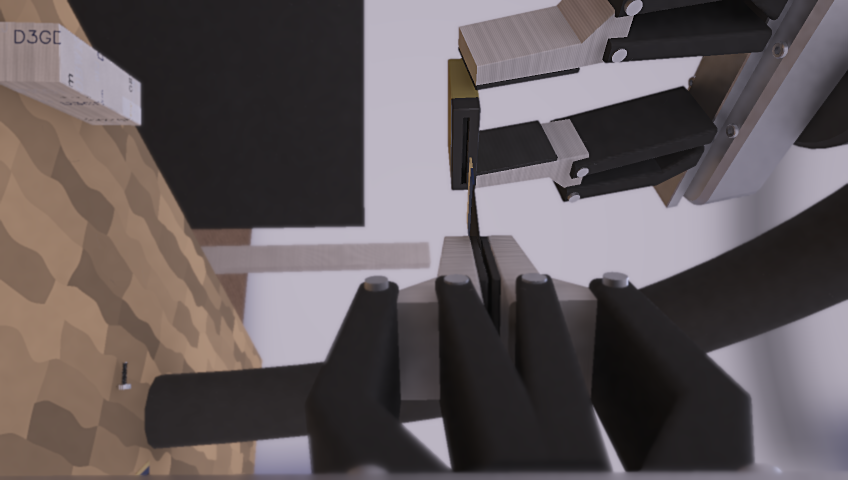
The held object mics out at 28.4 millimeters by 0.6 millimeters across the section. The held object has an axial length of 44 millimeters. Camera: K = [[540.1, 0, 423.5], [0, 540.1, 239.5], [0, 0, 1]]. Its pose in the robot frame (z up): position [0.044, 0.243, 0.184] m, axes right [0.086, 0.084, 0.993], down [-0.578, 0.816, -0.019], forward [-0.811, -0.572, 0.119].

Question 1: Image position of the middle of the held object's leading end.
(468, 190)
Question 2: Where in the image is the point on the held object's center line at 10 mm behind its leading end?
(471, 217)
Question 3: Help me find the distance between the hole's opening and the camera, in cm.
17.3 cm
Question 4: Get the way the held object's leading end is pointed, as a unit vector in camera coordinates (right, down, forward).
[-0.03, -0.81, 0.58]
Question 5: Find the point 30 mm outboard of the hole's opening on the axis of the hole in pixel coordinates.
(473, 230)
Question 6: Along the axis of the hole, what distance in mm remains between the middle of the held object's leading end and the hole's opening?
15.2 mm
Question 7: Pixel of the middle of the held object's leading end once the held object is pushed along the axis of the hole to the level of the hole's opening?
(464, 153)
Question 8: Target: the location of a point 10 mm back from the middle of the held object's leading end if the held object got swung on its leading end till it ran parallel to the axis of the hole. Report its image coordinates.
(471, 217)
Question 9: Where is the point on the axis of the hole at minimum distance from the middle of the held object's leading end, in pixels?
(468, 190)
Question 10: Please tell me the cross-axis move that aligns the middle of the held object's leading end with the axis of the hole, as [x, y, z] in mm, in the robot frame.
[0.0, 0.0, 0.0]
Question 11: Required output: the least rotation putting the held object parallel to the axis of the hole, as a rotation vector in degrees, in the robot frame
[0, 0, 0]
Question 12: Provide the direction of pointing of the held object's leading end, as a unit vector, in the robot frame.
[0.00, -1.00, 0.05]
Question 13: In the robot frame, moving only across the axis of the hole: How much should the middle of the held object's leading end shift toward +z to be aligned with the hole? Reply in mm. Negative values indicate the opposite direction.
0.0
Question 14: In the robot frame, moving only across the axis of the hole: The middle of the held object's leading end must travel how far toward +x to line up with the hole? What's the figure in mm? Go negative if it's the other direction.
0.0
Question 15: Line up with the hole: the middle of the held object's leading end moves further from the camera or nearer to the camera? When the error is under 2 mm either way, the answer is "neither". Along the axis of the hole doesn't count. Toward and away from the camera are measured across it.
neither
